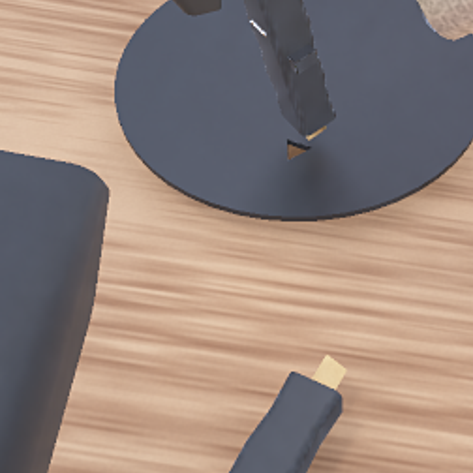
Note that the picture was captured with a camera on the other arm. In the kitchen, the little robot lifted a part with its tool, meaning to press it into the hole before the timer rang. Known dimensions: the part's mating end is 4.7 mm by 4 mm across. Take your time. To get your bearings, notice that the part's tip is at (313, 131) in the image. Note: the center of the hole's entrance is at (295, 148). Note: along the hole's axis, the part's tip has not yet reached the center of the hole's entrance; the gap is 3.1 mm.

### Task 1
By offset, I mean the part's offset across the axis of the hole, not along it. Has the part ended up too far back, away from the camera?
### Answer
Yes
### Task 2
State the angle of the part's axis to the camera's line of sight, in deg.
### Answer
38°
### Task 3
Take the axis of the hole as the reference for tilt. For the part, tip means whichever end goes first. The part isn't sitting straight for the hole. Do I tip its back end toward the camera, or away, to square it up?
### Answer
Away
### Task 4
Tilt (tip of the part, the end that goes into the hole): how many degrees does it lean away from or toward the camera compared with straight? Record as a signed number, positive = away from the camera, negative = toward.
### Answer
6°
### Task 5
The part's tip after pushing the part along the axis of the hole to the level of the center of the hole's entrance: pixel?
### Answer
(314, 141)
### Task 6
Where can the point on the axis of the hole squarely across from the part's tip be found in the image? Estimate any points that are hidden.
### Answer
(295, 138)
